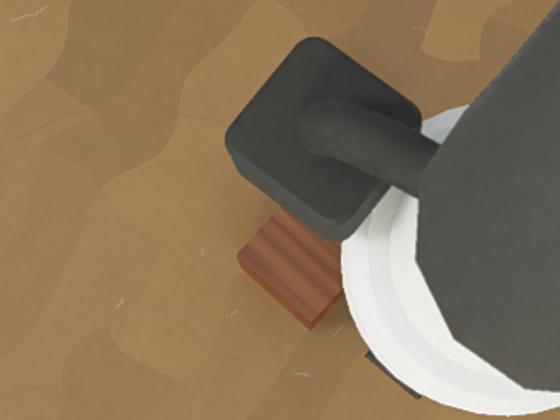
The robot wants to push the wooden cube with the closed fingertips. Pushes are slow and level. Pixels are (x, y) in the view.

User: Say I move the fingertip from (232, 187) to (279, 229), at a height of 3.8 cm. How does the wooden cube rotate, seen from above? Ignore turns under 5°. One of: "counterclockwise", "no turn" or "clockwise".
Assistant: no turn
